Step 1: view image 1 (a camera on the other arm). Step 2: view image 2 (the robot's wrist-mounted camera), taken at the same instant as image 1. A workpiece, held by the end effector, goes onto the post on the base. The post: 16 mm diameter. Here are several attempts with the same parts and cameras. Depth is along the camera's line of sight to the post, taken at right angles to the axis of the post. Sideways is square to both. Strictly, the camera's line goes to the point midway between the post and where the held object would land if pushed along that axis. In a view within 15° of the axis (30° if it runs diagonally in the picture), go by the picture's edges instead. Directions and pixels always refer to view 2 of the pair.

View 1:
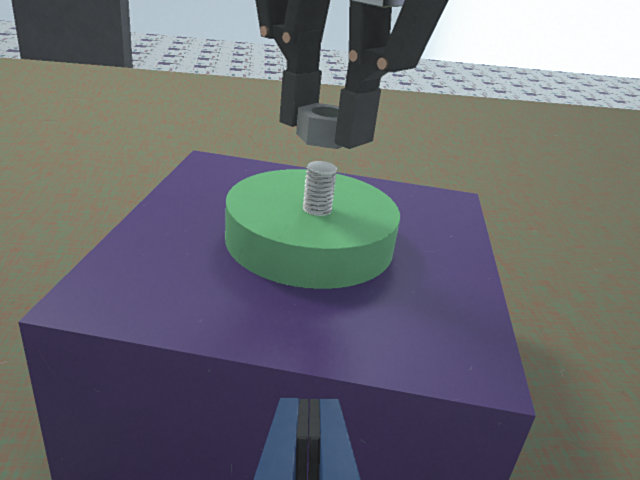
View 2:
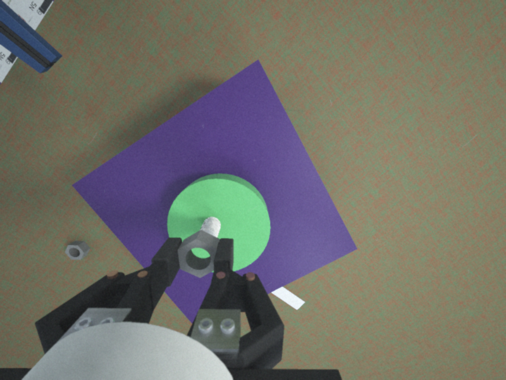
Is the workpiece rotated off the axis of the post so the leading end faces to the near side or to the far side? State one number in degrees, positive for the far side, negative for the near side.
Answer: 0
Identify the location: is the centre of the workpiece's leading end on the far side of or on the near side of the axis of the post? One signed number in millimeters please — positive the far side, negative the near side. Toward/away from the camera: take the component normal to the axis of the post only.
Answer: 0.0
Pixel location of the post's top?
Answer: [206, 238]
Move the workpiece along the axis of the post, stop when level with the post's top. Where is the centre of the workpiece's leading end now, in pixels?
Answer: [206, 238]
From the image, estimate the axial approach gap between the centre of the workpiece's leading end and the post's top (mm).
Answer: 14.9

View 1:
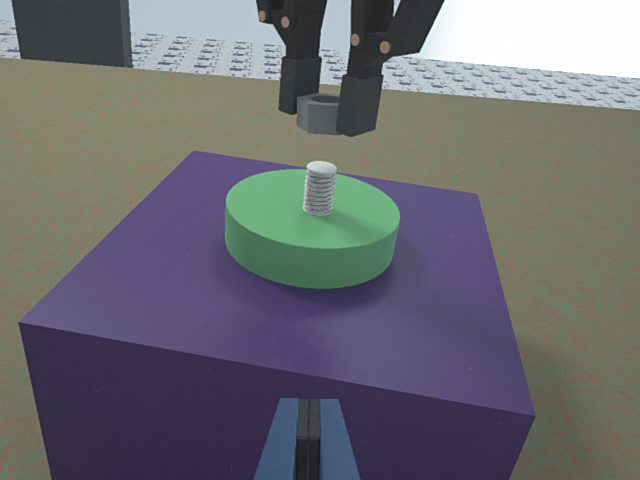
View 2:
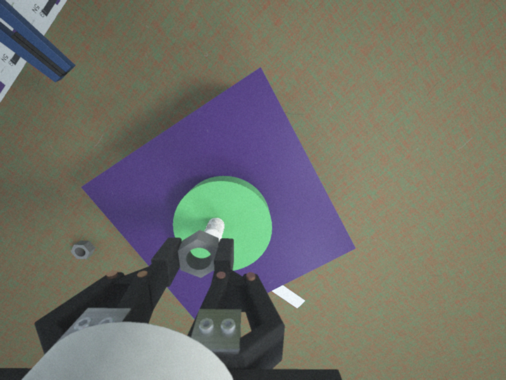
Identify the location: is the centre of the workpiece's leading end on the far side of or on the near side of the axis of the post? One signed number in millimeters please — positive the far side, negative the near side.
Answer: -2.4
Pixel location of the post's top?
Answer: [211, 237]
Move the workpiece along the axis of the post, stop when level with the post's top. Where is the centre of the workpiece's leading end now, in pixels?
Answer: [207, 233]
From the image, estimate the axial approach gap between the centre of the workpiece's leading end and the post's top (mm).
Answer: 22.1

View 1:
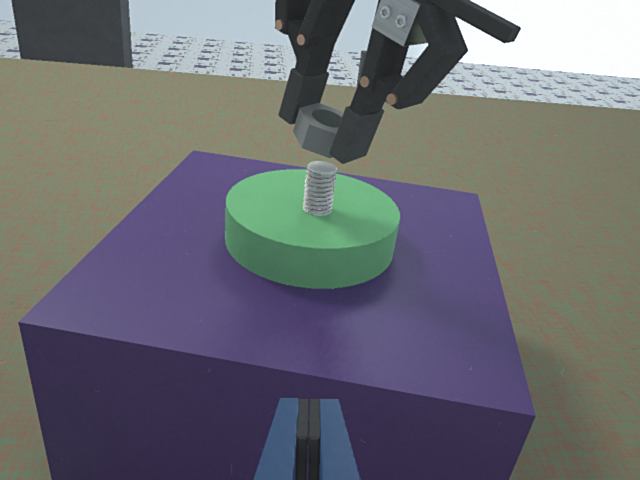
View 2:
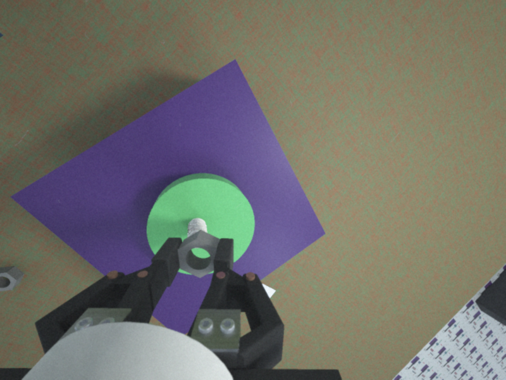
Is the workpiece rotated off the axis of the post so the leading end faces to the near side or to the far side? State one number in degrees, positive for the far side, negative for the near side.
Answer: 0
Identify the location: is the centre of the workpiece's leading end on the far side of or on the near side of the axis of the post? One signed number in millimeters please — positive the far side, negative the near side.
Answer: +0.6
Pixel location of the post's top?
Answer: [197, 239]
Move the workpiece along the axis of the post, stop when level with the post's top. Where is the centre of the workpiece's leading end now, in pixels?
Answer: [202, 239]
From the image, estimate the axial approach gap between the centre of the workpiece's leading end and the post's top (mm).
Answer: 12.1

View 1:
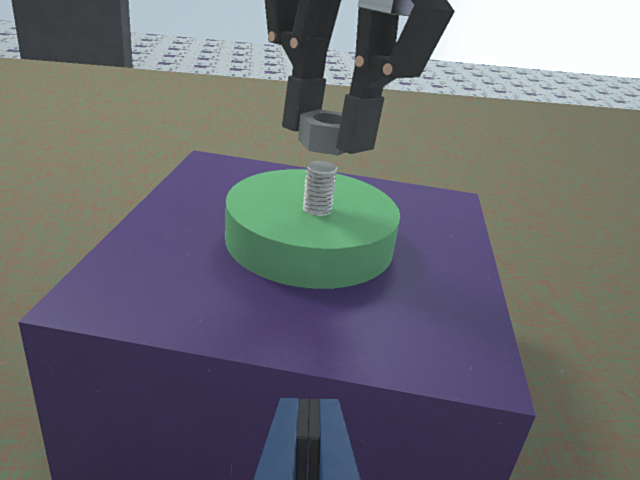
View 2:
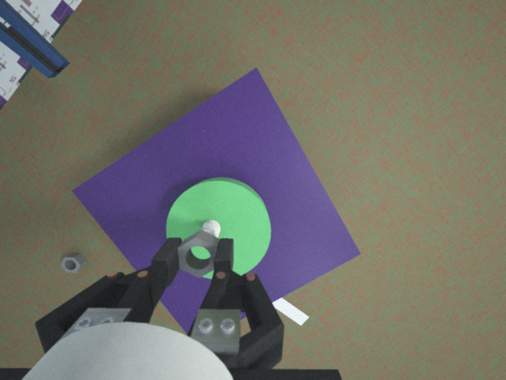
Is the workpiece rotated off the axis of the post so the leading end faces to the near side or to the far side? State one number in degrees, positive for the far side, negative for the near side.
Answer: 0
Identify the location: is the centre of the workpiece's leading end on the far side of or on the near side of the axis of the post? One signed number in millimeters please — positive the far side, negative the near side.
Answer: +1.6
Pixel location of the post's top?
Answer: [206, 239]
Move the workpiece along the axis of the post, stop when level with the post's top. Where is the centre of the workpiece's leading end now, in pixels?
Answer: [205, 241]
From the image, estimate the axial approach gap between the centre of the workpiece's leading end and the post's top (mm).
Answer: 11.4

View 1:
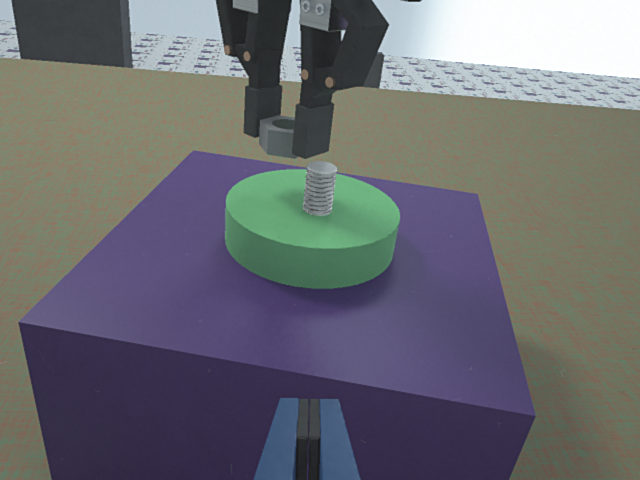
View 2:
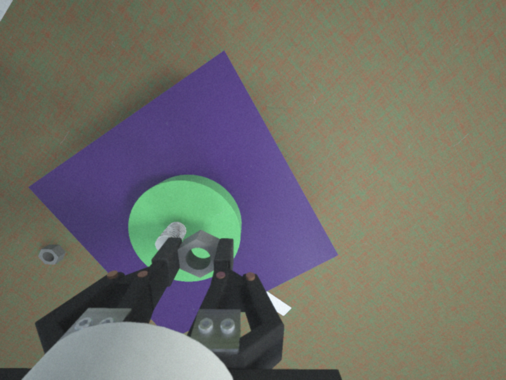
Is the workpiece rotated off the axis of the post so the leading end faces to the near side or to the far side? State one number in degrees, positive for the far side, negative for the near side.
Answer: 0
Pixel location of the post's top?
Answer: [165, 245]
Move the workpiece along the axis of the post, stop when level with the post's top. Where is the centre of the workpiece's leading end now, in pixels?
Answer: [202, 247]
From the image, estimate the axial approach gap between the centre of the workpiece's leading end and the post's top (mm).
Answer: 0.7
